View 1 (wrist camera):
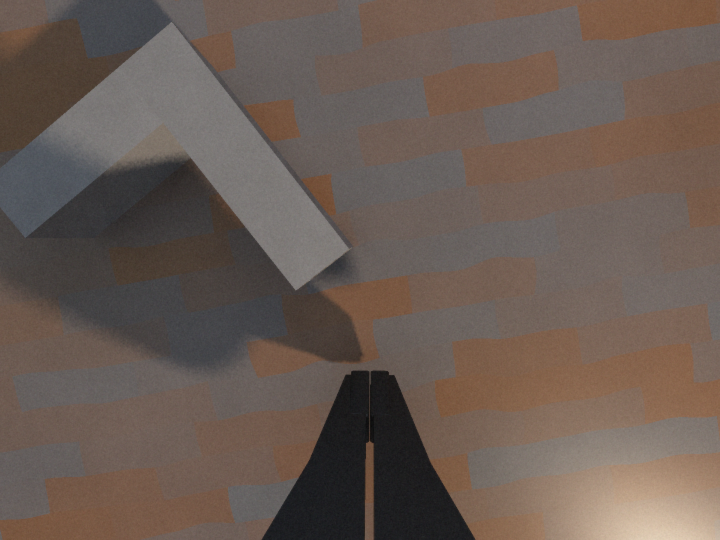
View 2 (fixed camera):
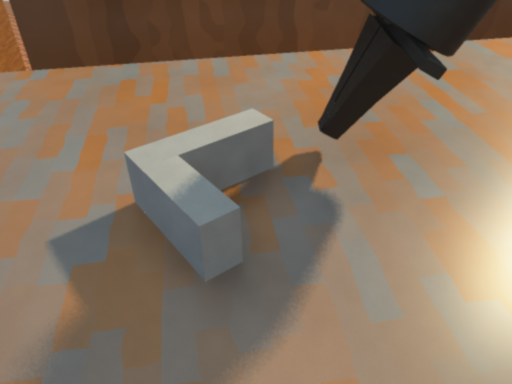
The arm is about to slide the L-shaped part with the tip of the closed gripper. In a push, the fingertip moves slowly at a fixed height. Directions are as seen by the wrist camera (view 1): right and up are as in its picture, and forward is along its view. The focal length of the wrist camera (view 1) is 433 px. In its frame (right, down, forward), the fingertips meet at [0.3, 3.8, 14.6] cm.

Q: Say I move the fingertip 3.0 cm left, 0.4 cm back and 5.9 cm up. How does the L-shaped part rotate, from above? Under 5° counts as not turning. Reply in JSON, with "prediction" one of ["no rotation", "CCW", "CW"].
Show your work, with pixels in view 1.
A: The push goes from [369, 384] to [279, 207].
In view 1, it goes mostly up.
The center of mass is at [192, 165].
The push's line passes right of the center of mass.
Pushing up, right of the center of mass, turns it counterclockwise.
Answer: {"prediction": "CCW"}
